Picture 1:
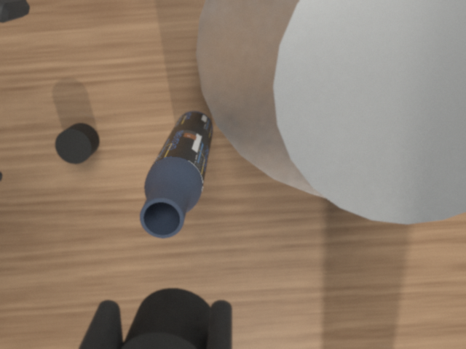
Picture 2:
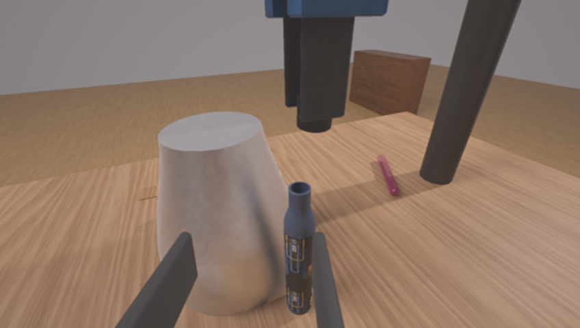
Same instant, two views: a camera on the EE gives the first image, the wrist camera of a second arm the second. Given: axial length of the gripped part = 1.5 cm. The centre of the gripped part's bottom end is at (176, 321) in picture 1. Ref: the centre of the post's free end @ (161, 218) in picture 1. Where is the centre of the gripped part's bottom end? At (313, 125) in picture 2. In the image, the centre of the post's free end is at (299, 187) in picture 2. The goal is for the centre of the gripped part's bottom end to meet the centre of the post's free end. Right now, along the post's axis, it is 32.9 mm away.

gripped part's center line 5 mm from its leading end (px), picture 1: (172, 335)
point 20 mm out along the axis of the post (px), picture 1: (149, 252)
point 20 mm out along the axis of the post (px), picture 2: (299, 156)
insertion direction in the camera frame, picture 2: [0.02, 0.86, 0.52]
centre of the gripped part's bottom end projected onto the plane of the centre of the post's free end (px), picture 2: (312, 176)
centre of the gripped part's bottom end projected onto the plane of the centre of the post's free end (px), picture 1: (189, 251)

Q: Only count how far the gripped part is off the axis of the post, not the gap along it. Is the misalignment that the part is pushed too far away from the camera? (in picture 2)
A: Yes

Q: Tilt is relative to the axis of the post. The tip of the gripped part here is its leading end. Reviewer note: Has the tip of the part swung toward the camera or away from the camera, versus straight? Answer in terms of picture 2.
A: The tip has swung 3° away from the camera.

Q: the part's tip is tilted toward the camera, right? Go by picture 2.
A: no

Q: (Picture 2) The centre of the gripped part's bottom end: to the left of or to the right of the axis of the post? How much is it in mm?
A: 7.0 mm right

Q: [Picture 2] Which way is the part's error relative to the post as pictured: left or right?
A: Right
